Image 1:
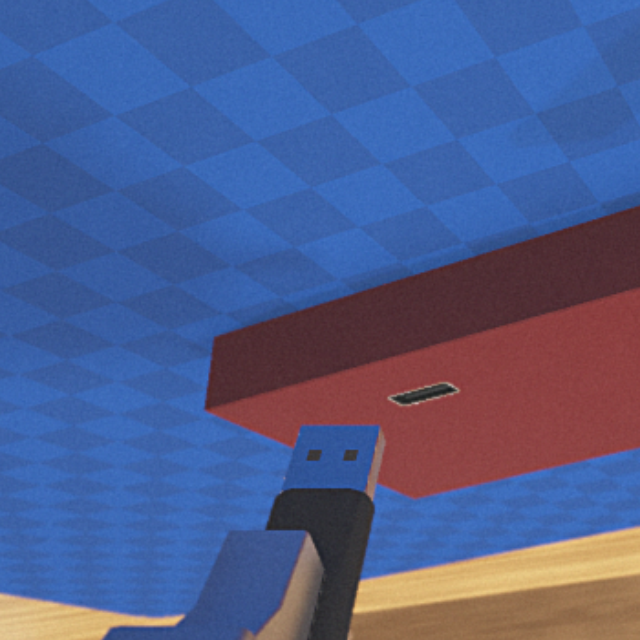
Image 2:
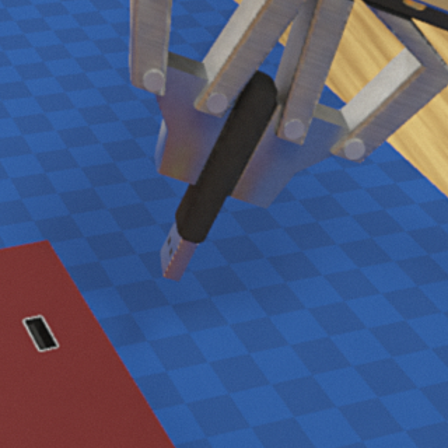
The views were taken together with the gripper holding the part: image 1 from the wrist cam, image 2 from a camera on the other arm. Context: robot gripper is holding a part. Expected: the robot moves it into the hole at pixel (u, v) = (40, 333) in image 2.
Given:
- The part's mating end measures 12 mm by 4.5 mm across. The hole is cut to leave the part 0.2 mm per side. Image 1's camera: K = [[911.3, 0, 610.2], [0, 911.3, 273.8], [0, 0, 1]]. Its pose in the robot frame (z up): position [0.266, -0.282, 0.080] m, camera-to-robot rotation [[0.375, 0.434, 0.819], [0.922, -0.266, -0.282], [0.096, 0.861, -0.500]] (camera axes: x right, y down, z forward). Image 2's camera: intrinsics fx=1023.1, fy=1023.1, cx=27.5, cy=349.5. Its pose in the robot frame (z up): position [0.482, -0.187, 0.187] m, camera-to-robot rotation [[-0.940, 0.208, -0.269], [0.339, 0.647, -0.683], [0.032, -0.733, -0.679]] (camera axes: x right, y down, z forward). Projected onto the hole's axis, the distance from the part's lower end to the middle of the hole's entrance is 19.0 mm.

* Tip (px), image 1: [343, 432]
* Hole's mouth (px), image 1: [423, 394]
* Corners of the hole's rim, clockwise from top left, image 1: [388, 397], [445, 382], [458, 391], [403, 405]
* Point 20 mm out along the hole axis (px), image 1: [423, 496]
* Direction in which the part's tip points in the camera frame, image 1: [0.00, -0.69, 0.73]
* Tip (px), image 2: [169, 267]
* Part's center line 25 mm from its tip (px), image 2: [211, 183]
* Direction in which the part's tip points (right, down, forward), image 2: [-0.32, 0.75, 0.58]
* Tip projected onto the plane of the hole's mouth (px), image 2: [160, 323]
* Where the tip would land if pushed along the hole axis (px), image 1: [349, 321]

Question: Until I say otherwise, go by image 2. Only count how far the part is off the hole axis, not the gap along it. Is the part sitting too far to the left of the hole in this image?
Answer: No

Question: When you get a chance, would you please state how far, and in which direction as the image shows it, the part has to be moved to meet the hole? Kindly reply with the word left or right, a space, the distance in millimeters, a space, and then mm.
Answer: left 31.0 mm

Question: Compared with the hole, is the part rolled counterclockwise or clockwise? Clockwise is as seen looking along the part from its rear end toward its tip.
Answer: Clockwise

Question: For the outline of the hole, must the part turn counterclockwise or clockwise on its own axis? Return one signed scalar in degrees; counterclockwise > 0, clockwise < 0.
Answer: 23

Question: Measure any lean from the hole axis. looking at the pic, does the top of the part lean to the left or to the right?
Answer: right

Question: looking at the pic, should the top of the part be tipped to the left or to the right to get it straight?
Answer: left

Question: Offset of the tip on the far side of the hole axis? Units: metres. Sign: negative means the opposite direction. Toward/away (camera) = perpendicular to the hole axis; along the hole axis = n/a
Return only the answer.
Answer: 0.0089

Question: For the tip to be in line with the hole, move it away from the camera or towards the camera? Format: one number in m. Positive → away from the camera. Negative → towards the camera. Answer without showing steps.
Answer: -0.0089

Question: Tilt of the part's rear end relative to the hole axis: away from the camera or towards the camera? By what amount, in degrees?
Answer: 7° away

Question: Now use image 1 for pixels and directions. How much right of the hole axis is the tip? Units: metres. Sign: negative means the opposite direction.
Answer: -0.0130

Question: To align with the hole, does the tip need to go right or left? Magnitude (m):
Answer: 0.0130 m right
